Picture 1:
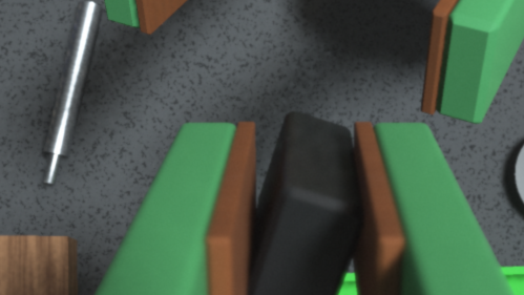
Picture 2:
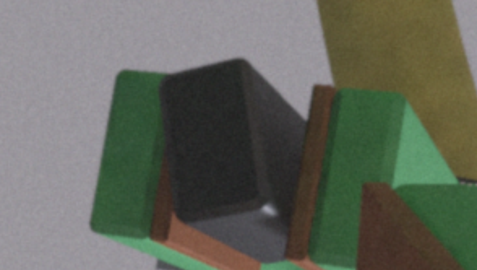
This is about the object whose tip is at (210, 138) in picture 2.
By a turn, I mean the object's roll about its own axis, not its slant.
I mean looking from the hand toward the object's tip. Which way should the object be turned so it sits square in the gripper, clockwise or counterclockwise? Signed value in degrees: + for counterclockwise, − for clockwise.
+18

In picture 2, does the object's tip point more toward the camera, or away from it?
toward

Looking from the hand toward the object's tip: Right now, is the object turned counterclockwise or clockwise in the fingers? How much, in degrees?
clockwise, 18°

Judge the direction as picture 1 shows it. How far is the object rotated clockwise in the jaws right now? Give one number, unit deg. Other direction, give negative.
+18
